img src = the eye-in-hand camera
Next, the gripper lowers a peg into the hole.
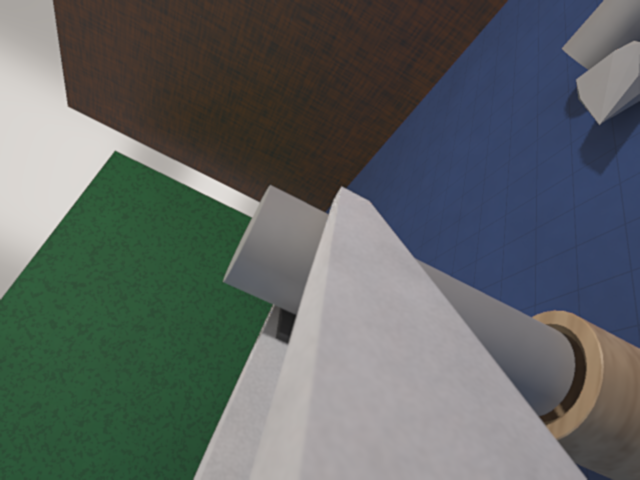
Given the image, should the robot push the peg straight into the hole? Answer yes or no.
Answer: Yes. It's lined up and straight, so slide it straight in.
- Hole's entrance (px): (539, 372)
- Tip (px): (534, 370)
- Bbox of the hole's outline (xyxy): [505, 329, 580, 419]
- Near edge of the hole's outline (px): (576, 389)
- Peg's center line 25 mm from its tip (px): (473, 341)
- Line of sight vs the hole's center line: 48 degrees
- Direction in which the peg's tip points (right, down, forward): [0.88, 0.43, 0.20]
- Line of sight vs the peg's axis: 49 degrees
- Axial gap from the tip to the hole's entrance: 2.2 mm
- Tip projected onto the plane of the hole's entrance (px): (540, 372)
